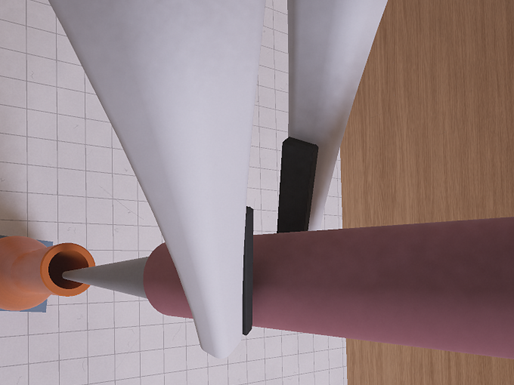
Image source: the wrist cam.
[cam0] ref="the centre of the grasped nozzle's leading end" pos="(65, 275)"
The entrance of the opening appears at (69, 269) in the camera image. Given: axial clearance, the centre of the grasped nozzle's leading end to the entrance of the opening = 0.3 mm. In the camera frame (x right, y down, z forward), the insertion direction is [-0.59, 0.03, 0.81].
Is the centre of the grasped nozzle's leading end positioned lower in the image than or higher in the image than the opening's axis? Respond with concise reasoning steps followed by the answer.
Leading end at (65, 275), opening at (69, 269)
Gap along the axis ≈ 0.3 mm
Pushed straight in, it lands at (65, 275)
Its miss has a component of 5.7 px toward the bottom of the picture
Scale that way ≈ 3.63 px/mm
Offset = 5.7 / 3.63 = 1.6 mm
Answer: lower

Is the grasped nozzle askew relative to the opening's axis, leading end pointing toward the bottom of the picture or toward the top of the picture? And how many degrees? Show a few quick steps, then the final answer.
Leading end at (65, 275)
50 mm back along its center line: (180, 278)
If it were straight, that would be at (138, 272)
The difference has a component of 5.2 px toward the bottom of the picture
At about 5.32 px/mm, that's 5.2 / 5.32 = 1.0 mm
Its rear end leans asin(1.0 / 50) = 1° that way, so its leading end points toward the top of the picture
Answer: up, 1°

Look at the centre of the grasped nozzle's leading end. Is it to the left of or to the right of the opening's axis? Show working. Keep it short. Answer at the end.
Leading end at (65, 275), opening at (69, 269)
Gap along the axis ≈ 0.3 mm
Pushed straight in, it lands at (65, 275)
Its miss has a component of 3.7 px left
Scale that way ≈ 3.78 px/mm
Offset = 3.7 / 3.78 = 1.0 mm
Answer: left

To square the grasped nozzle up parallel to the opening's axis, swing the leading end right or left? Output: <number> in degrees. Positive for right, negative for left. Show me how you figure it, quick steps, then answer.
Leading end at (65, 275)
50 mm back along its center line: (180, 278)
If it were straight, that would be at (138, 272)
The difference has a component of 43.4 px right
At about 4.88 px/mm, that's 43.4 / 4.88 = 8.9 mm
Its rear end leans asin(8.9 / 50) = 10° that way, so its leading end points left
Answer: 10
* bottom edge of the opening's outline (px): (68, 289)
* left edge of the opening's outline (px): (48, 269)
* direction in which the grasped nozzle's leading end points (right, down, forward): [-0.72, 0.01, 0.69]
